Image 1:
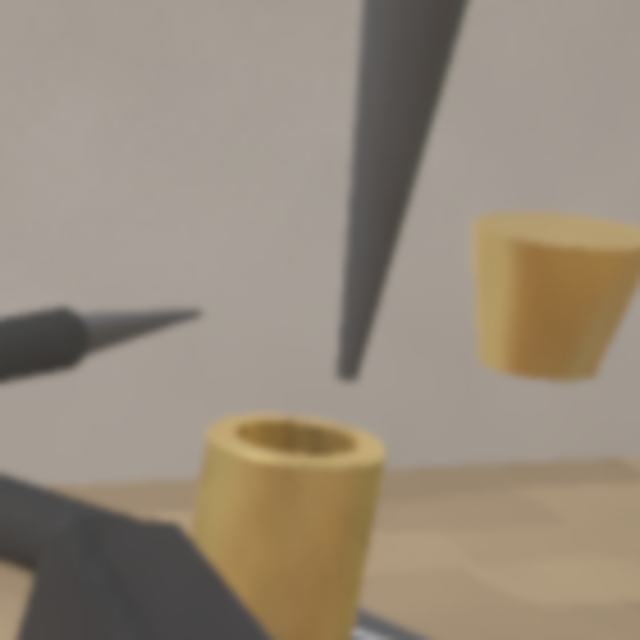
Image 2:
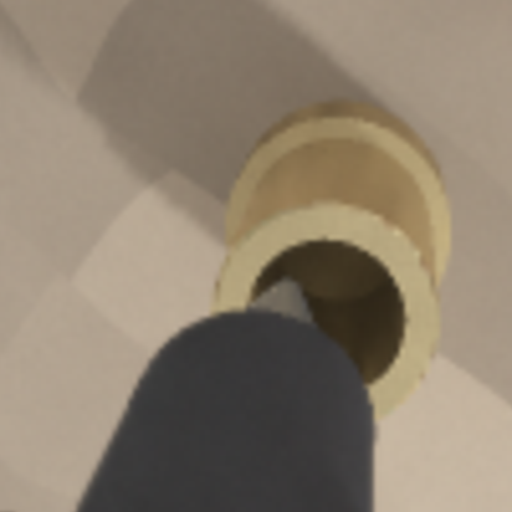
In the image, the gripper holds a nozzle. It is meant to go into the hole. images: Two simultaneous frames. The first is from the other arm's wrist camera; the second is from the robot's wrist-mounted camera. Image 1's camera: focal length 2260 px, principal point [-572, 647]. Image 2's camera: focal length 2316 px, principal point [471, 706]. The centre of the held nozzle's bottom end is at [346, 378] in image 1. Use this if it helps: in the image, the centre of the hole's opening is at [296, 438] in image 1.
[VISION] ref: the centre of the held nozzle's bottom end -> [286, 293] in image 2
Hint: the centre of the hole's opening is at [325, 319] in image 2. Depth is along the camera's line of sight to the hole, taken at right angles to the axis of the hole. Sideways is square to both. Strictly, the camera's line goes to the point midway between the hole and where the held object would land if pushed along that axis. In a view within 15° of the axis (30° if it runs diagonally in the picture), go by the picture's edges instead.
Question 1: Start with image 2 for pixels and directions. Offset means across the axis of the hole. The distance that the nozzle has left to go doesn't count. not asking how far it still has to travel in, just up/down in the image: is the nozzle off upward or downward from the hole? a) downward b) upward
b
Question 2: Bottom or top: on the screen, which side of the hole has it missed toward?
top
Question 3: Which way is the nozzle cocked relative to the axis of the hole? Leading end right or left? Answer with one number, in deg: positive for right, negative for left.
0
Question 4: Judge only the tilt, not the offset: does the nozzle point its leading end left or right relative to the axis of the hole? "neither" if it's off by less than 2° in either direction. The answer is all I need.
neither
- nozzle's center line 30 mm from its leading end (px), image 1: [395, 108]
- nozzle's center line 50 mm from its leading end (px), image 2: [251, 438]
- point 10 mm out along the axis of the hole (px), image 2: [322, 343]
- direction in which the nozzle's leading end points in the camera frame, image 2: [-0.03, -0.34, 0.94]
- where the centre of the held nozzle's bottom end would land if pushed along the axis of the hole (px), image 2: [290, 278]
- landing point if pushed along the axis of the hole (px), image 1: [335, 438]
